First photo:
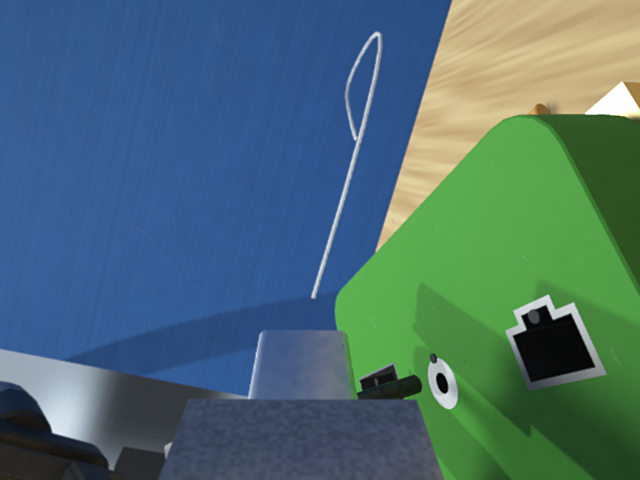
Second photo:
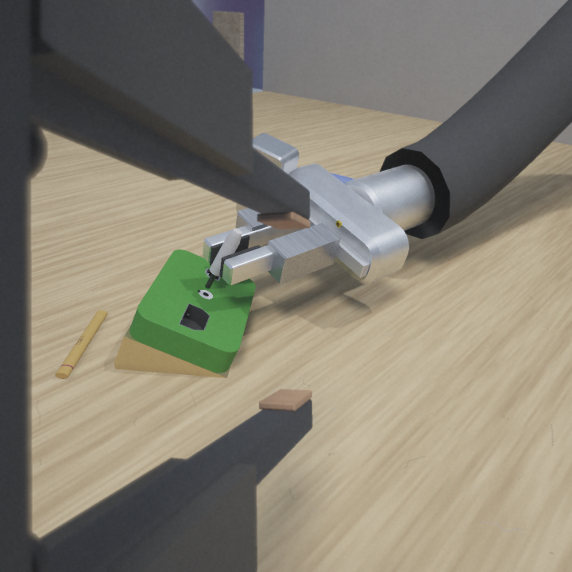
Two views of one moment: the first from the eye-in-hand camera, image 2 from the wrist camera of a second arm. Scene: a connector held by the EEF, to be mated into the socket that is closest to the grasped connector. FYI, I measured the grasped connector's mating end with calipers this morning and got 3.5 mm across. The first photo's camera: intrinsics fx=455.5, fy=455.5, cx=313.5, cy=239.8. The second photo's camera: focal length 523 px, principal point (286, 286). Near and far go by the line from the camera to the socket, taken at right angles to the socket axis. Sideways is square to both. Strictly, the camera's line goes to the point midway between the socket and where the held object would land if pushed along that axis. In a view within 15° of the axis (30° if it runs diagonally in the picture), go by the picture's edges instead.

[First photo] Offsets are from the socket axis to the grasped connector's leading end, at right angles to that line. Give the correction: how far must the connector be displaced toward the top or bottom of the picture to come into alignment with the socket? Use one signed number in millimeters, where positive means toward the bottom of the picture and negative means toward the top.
+1 mm
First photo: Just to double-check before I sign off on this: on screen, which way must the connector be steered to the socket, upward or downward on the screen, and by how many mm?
Downward, 1 mm
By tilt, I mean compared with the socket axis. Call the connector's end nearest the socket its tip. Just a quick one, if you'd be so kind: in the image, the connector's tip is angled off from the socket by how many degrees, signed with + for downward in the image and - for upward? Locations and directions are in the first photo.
-4°
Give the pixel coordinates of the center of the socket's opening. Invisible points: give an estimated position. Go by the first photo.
(442, 383)
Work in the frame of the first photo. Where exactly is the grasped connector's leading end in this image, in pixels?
(418, 382)
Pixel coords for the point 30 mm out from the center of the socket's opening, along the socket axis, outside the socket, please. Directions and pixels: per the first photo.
(296, 417)
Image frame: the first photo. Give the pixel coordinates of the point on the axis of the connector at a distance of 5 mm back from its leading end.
(396, 390)
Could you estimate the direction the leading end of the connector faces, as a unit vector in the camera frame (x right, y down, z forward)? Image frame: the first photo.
[0.94, -0.19, 0.30]
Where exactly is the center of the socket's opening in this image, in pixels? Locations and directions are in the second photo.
(205, 294)
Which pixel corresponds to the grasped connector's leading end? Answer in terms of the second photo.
(207, 287)
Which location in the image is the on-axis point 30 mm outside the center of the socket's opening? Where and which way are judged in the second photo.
(222, 256)
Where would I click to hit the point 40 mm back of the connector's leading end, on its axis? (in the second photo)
(233, 239)
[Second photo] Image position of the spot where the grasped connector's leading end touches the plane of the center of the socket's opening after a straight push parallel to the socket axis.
(204, 293)
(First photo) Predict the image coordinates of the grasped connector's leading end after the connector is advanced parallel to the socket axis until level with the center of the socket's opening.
(441, 377)
